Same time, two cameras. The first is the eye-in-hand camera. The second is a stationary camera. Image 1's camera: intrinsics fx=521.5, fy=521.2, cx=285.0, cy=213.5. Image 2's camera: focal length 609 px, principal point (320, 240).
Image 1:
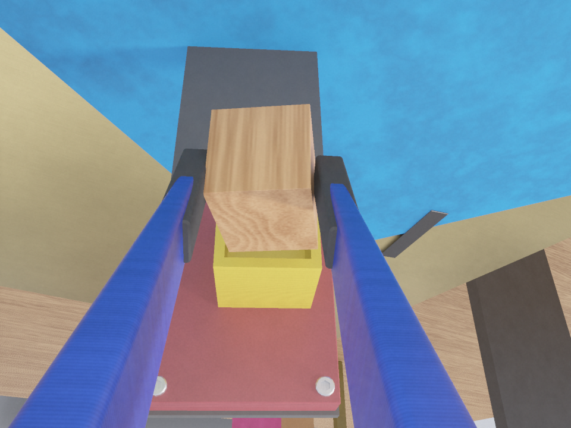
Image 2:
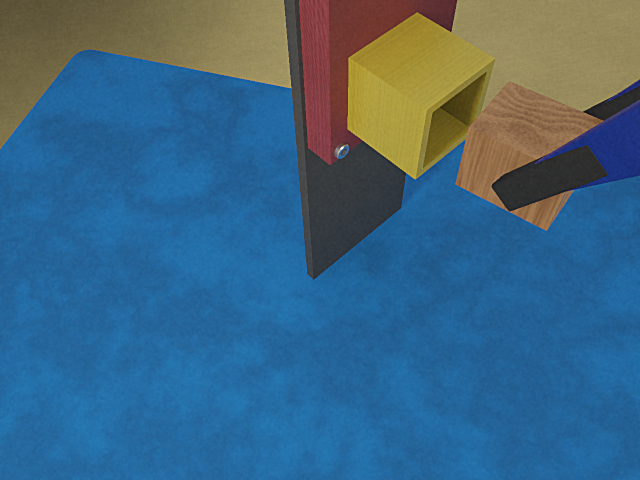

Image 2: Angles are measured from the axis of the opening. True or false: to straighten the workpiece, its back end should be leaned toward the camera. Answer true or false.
true

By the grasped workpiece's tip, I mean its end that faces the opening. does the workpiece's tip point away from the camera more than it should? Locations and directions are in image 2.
no

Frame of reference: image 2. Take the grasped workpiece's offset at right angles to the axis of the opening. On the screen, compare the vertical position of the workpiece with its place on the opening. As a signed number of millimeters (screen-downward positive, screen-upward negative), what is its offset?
-2 mm

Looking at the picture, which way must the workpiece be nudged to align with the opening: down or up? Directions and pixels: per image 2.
Down

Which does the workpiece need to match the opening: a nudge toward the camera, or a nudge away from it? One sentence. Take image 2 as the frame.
It needs a nudge away from the camera.

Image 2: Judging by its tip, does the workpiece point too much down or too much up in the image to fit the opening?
down
